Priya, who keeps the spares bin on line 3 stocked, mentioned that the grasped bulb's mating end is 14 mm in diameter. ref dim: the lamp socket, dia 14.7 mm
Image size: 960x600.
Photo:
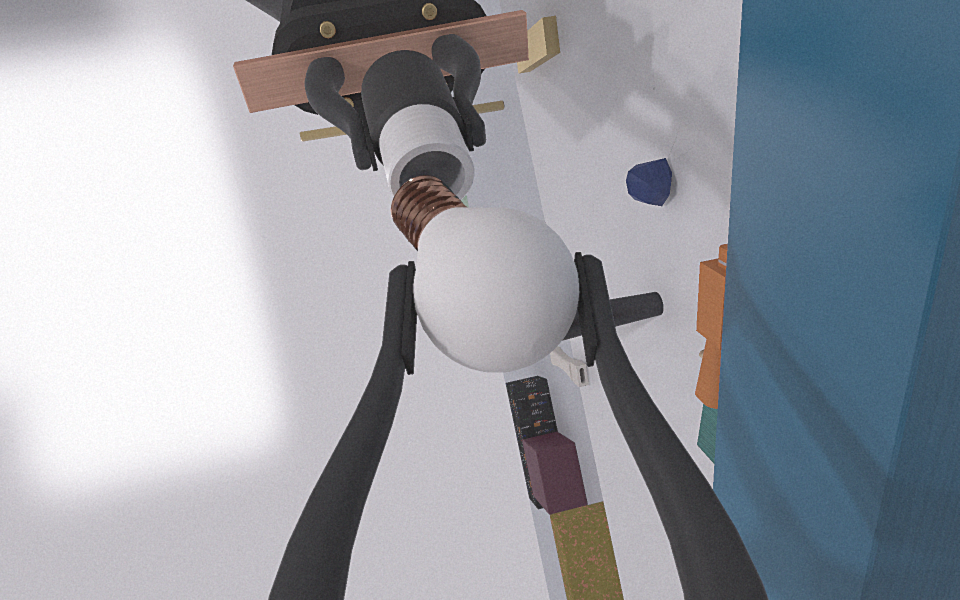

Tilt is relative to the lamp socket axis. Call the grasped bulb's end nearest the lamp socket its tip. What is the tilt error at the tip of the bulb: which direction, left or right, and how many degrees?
Left, 17°
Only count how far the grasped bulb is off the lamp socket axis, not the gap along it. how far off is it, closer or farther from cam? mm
farther, 1 mm
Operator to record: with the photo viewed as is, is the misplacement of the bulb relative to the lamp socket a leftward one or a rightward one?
Leftward
